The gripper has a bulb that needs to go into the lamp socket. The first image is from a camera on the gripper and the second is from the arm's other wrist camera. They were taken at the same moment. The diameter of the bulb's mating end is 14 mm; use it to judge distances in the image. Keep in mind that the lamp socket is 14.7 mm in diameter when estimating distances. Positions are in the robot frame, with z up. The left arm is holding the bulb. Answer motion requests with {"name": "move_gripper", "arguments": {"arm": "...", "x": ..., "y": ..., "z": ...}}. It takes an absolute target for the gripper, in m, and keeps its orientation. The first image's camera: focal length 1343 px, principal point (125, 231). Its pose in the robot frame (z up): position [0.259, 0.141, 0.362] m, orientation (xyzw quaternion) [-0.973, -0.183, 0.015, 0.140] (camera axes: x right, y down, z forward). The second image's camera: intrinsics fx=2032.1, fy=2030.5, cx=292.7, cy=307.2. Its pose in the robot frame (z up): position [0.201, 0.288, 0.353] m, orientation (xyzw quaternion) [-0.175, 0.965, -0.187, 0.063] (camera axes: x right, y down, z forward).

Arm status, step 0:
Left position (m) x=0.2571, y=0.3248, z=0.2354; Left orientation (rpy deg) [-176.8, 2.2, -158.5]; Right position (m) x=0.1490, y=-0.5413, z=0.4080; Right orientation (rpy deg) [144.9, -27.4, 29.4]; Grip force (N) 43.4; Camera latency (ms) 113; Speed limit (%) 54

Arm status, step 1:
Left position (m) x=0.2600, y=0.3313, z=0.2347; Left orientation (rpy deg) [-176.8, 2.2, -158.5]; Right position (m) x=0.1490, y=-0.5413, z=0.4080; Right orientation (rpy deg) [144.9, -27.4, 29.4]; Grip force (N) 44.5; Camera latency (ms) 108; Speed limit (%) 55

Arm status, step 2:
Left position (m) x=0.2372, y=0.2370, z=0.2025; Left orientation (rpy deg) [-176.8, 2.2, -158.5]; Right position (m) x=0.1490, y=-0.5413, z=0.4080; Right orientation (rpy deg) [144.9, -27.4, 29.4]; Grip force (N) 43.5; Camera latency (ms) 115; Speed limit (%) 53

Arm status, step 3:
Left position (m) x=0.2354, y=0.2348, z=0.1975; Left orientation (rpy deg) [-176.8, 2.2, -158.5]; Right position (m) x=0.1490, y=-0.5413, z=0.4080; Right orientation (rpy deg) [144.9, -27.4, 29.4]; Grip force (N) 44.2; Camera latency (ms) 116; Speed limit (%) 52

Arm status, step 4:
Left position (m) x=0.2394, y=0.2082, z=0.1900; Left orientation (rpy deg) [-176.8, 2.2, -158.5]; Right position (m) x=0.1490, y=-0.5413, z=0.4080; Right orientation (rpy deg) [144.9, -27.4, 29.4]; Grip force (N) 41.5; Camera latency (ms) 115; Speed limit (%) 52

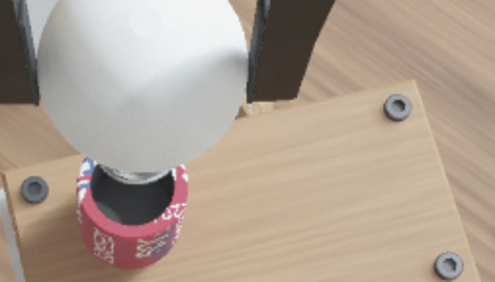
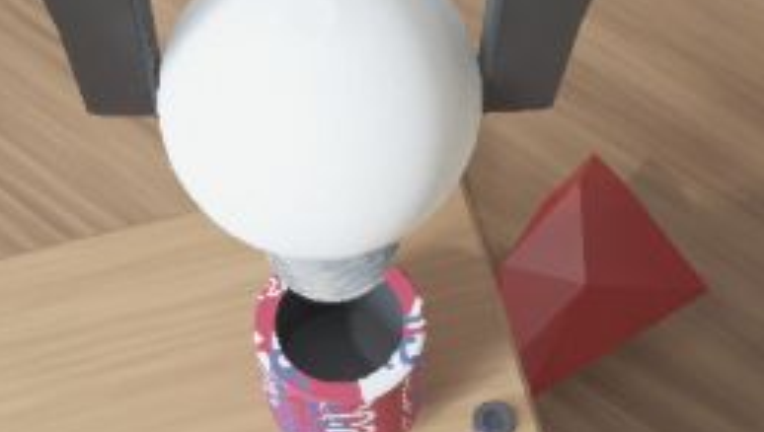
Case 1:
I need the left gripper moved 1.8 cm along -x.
{"name": "move_gripper", "arguments": {"arm": "left", "x": 0.2214, "y": 0.2082, "z": 0.1900}}
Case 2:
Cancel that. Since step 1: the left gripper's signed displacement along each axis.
x=-0.0206, y=-0.1231, z=-0.0447
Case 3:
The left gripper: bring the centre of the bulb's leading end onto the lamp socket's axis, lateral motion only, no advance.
{"name": "move_gripper", "arguments": {"arm": "left", "x": 0.2394, "y": 0.2084, "z": 0.1900}}
